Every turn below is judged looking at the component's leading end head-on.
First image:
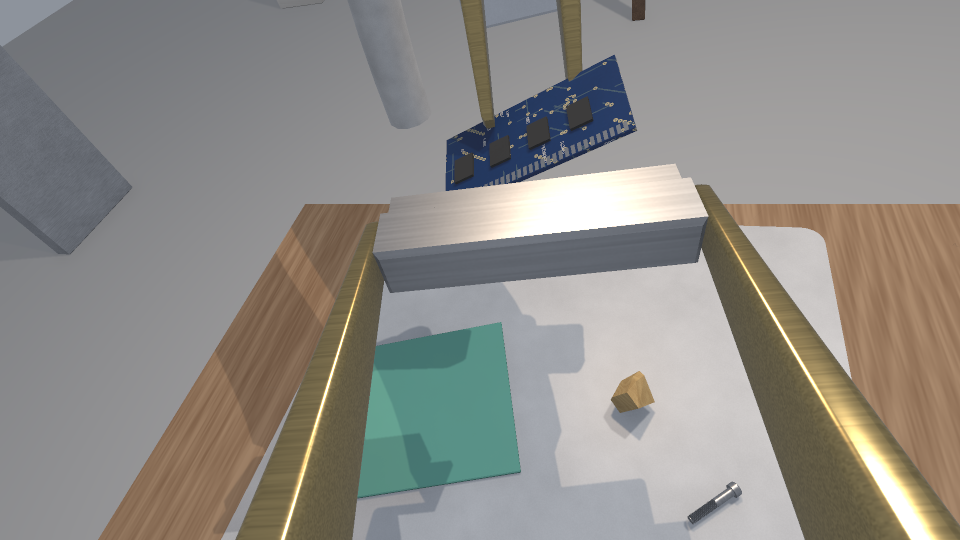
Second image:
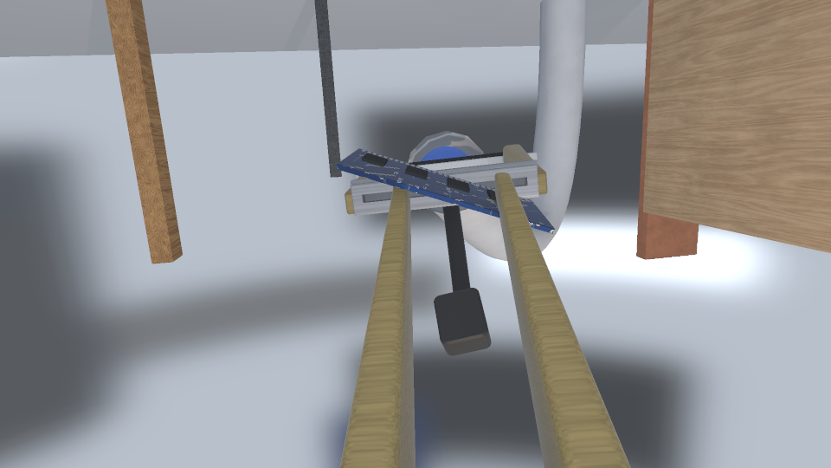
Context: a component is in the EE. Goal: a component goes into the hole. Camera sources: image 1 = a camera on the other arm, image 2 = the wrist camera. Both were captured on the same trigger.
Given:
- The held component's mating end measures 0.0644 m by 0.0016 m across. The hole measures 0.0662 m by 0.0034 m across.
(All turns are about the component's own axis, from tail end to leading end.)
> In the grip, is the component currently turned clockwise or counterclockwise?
Counterclockwise
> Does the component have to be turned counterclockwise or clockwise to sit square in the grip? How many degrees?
Clockwise, 23°
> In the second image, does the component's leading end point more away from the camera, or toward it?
Away
